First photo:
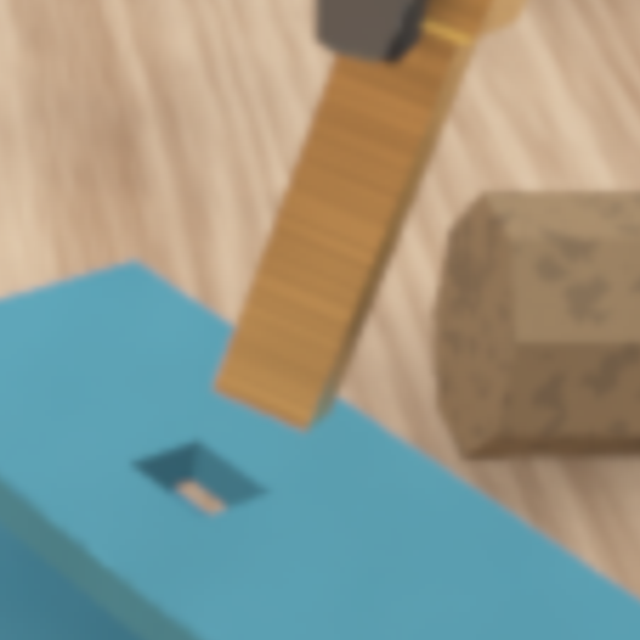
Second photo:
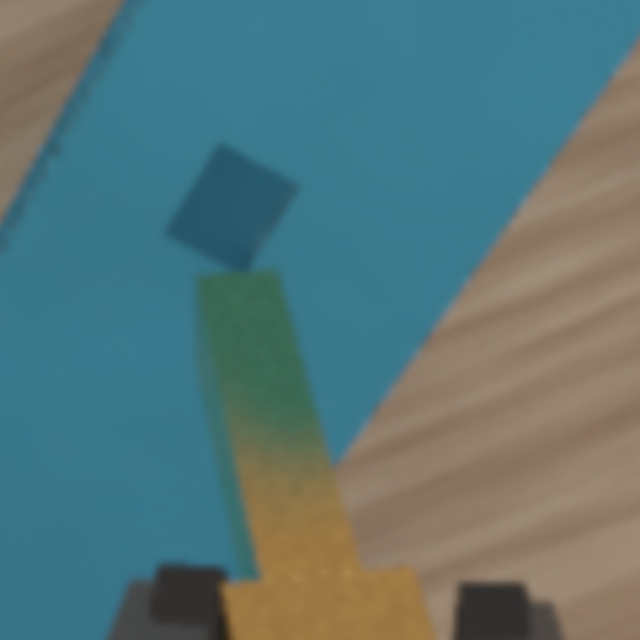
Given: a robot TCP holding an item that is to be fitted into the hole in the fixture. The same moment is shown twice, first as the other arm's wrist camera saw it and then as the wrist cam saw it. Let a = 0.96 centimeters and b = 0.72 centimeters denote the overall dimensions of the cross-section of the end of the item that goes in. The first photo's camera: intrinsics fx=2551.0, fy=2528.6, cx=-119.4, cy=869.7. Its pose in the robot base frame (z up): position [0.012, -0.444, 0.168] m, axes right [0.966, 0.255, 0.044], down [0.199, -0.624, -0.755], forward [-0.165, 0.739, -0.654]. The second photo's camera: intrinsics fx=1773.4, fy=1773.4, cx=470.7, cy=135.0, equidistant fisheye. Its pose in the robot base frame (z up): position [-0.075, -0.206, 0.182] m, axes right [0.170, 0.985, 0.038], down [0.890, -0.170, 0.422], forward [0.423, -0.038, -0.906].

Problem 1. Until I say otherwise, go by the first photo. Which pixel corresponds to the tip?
(271, 402)
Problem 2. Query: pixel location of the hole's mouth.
(199, 477)
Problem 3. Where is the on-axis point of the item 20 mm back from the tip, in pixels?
(350, 196)
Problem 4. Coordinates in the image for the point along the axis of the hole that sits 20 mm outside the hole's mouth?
(227, 287)
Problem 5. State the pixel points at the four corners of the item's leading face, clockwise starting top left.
(211, 390), (238, 373), (330, 414), (305, 432)
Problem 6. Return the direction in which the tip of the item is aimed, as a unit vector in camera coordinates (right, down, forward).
[-0.26, 0.81, 0.53]
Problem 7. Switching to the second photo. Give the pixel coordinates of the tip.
(235, 315)
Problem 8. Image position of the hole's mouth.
(231, 210)
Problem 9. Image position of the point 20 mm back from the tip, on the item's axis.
(273, 473)
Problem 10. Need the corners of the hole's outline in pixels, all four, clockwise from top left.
(219, 141), (302, 185), (244, 276), (162, 234)
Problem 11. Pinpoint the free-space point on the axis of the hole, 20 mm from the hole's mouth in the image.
(211, 325)
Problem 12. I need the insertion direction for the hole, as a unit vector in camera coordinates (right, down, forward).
[-0.04, -0.42, 0.91]
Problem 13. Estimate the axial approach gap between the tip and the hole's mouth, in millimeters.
9.4
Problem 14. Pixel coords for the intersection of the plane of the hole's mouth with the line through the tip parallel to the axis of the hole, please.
(243, 263)
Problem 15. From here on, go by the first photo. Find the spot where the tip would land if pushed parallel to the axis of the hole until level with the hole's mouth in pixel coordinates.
(256, 488)
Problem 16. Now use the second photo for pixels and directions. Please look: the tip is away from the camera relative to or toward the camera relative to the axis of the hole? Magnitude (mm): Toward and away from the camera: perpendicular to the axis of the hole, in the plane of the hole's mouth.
5.2 mm away
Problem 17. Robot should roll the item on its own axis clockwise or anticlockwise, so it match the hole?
clockwise
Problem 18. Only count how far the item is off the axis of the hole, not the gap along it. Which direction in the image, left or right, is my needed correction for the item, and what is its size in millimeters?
Left, 1.9 mm
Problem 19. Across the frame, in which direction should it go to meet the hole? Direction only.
left
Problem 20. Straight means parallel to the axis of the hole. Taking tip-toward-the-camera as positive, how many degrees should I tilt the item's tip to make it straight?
-6 degrees
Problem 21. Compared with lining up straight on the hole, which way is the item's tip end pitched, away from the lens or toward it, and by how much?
Toward the lens, 6°
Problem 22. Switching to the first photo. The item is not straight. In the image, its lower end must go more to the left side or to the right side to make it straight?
right
